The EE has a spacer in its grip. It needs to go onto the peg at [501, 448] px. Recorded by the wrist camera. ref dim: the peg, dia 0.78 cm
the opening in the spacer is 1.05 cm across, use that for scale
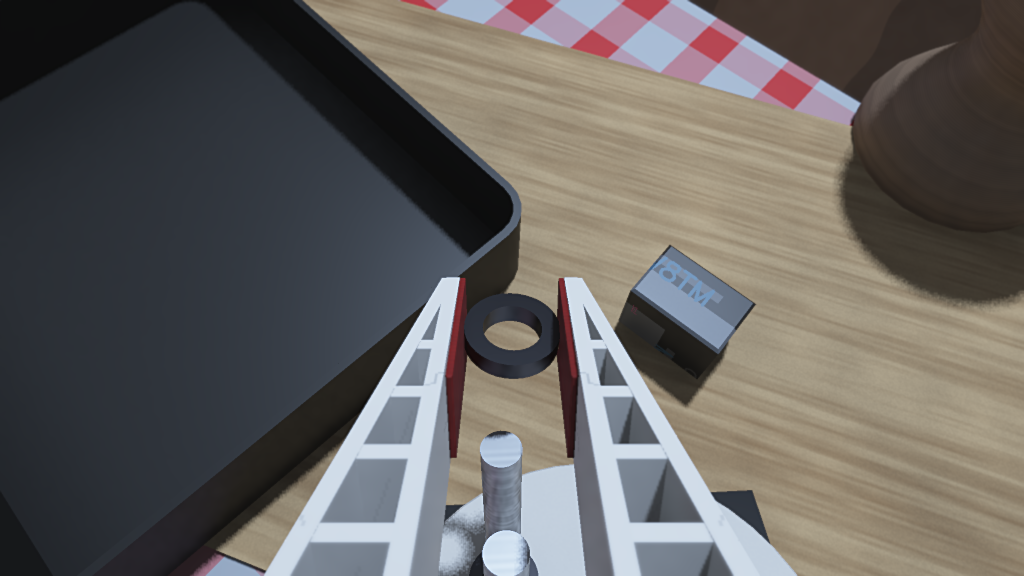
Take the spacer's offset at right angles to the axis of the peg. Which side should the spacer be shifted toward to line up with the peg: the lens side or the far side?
the lens side

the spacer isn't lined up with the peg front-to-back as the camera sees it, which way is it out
back, away from the camera

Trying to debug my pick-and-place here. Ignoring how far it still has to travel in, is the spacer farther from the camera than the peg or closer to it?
Farther

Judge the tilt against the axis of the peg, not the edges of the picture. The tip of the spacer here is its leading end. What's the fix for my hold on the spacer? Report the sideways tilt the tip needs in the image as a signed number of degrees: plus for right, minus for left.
3°

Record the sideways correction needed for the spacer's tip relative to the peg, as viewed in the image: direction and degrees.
Right, 3°

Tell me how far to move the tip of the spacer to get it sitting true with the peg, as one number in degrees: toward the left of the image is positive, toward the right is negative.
-3°

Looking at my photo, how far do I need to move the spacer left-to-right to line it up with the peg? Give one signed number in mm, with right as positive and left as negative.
-2.0 mm

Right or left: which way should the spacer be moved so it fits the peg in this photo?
left

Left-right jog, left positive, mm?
2.0 mm
